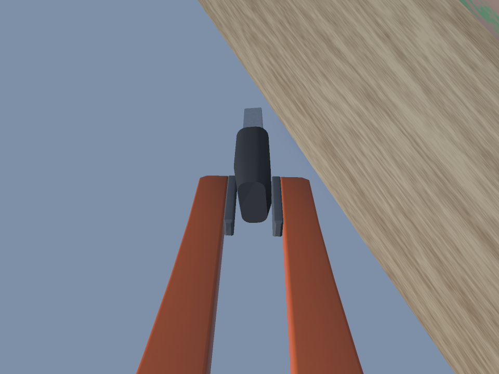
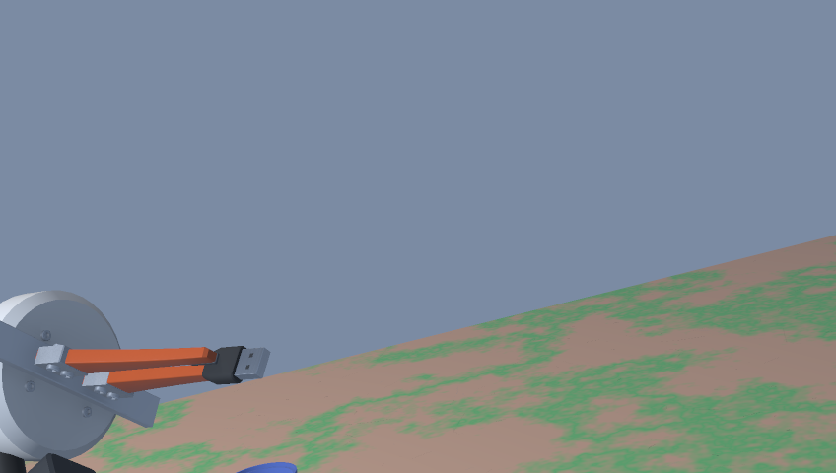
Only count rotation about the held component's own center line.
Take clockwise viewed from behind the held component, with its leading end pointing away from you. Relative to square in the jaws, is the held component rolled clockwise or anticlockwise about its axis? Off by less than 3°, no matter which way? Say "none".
Anticlockwise
